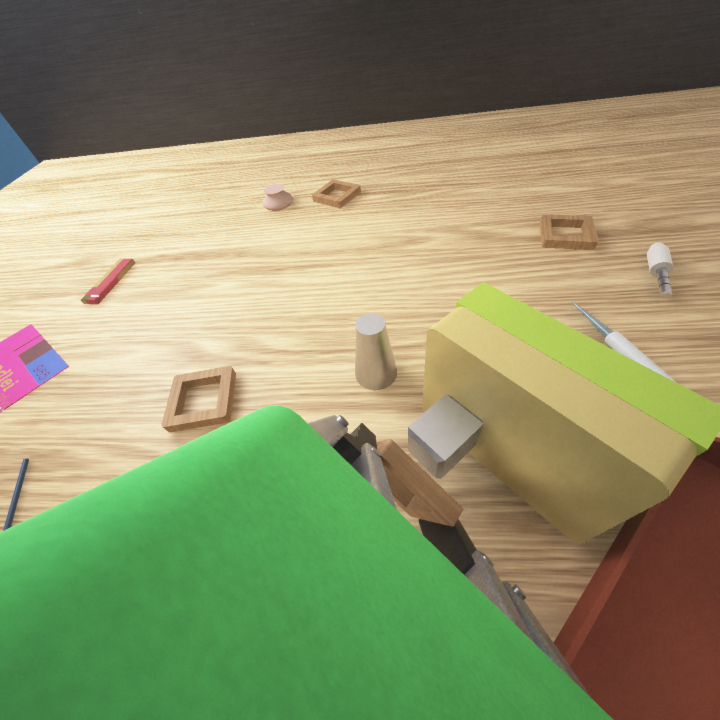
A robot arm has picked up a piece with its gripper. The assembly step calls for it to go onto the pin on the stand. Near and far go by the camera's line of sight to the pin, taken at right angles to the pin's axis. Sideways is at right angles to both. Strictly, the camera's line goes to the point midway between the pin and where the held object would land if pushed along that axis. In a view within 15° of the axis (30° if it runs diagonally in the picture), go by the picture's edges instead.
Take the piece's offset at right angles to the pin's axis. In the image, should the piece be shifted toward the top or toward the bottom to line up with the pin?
Toward the top

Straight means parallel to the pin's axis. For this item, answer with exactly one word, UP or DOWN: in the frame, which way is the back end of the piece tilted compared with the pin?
DOWN

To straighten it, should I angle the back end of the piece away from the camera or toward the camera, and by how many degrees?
Away from the camera, 2.4 degrees

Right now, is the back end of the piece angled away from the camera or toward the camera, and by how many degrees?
Toward the camera, 2.4 degrees
